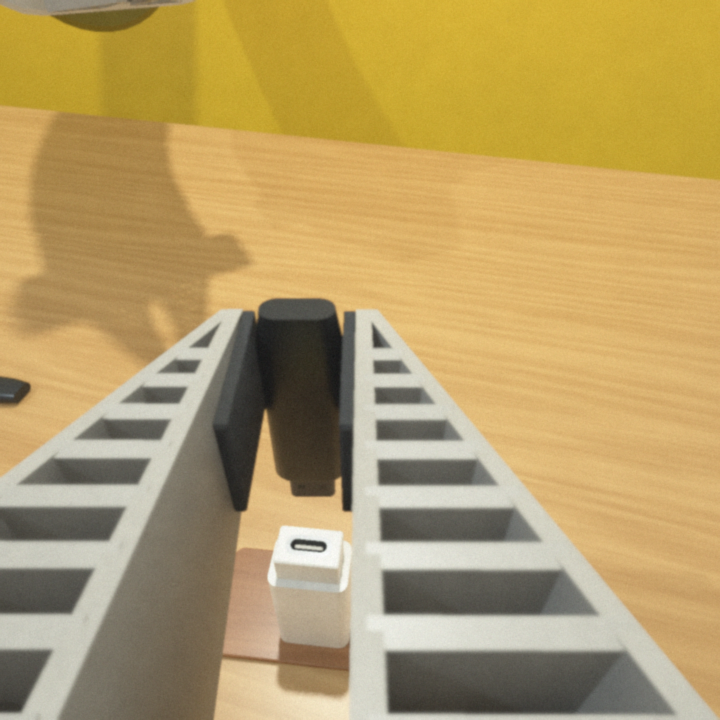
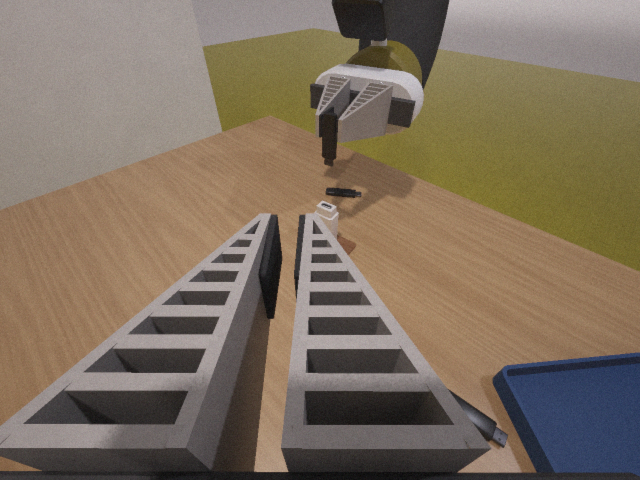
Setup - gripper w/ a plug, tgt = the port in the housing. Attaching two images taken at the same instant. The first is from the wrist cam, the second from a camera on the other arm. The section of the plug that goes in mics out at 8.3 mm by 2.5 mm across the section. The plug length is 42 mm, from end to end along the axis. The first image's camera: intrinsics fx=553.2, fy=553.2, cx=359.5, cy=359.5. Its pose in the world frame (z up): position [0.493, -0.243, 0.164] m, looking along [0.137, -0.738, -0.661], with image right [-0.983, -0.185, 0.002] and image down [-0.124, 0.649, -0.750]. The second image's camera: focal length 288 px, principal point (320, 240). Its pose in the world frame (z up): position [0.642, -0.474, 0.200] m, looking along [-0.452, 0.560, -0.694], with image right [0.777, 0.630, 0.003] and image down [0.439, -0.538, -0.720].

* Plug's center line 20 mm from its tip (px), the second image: (329, 142)
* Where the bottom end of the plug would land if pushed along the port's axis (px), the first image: (321, 583)
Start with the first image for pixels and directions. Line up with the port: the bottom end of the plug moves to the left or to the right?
Left
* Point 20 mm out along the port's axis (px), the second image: (327, 186)
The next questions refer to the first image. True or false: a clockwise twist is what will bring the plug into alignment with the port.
True
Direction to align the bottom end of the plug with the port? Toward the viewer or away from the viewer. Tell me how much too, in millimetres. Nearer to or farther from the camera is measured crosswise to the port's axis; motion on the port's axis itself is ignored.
9.7 mm away
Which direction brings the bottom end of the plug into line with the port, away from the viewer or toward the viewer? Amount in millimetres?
9.7 mm away
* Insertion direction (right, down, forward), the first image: [0.00, 0.75, 0.66]
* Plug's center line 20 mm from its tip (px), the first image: (306, 418)
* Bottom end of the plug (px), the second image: (328, 165)
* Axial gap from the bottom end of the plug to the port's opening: 34.9 mm
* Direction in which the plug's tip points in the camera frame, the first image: [0.00, 0.75, 0.66]
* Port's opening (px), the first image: (308, 545)
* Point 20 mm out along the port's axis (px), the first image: (303, 496)
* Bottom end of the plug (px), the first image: (313, 492)
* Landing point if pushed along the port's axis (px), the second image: (327, 199)
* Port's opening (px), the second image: (326, 205)
